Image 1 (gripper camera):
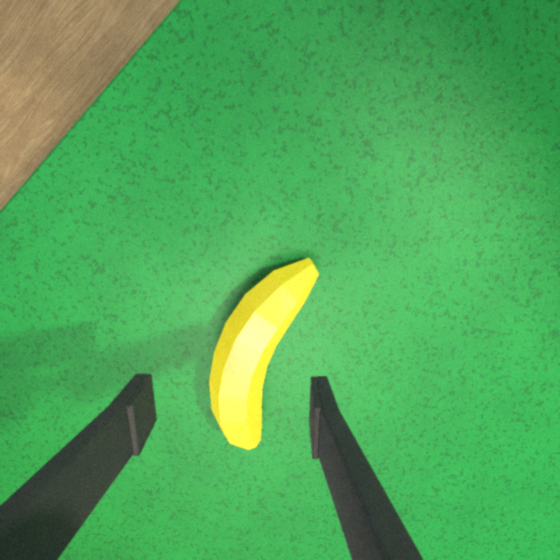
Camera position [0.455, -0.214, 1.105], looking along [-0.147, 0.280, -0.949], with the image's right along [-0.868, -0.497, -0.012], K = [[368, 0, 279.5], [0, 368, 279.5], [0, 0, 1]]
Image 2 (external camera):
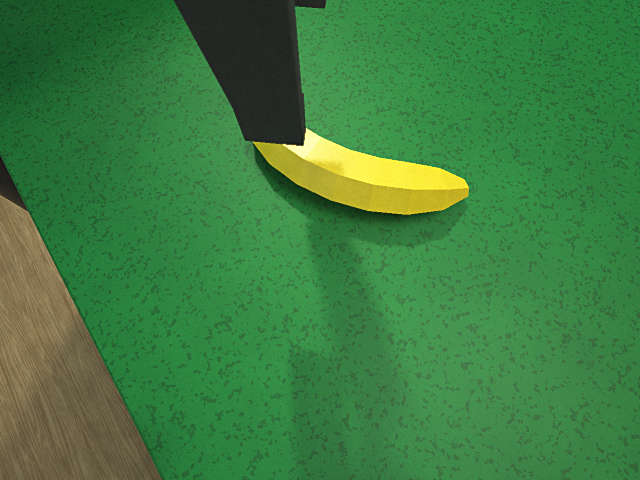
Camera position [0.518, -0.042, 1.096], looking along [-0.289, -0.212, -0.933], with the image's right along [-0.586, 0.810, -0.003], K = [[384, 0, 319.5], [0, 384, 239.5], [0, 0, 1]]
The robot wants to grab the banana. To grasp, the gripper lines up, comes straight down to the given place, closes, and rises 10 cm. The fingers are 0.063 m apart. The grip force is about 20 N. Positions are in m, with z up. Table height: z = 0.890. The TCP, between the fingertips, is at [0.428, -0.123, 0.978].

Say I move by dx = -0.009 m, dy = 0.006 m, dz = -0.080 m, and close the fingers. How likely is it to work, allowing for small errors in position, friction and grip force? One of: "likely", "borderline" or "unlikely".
likely
